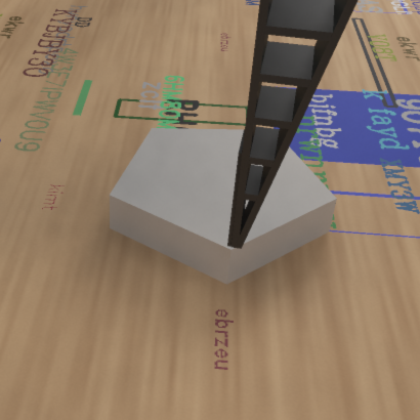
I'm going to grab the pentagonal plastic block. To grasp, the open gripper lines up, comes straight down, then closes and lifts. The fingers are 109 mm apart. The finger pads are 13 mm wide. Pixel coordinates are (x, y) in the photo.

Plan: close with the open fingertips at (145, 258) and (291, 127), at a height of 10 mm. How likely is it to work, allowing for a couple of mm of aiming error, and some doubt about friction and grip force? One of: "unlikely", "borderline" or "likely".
likely
